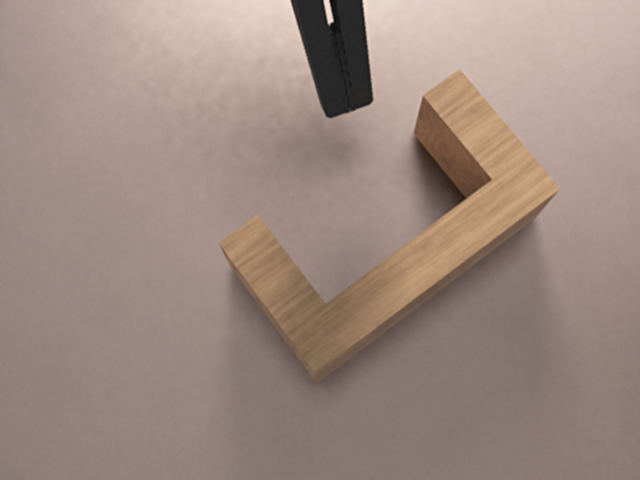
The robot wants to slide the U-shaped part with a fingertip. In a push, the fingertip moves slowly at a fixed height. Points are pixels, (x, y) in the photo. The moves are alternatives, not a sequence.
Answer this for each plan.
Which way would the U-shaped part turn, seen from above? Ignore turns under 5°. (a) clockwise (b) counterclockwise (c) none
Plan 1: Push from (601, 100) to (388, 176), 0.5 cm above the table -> b
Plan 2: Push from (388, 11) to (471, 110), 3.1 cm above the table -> a
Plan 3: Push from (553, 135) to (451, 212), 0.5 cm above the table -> c
